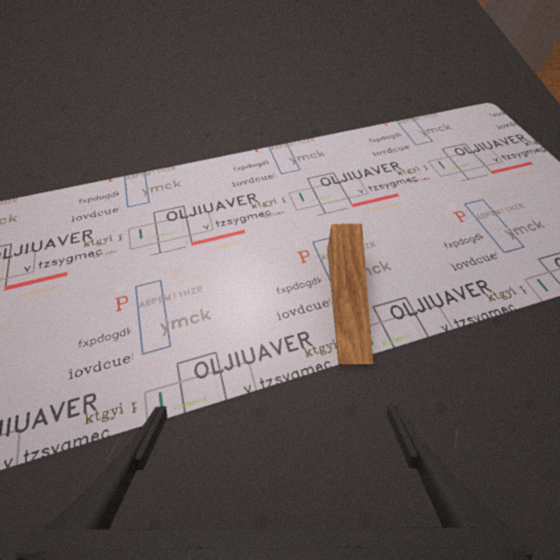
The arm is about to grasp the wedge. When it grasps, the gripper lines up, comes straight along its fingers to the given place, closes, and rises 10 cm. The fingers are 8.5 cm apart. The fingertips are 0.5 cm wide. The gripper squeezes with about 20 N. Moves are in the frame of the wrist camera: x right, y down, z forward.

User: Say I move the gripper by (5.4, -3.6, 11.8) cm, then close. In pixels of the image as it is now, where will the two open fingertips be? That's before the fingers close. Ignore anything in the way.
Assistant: (294, 299) and (411, 298)

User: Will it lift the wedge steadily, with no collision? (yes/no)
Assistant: no
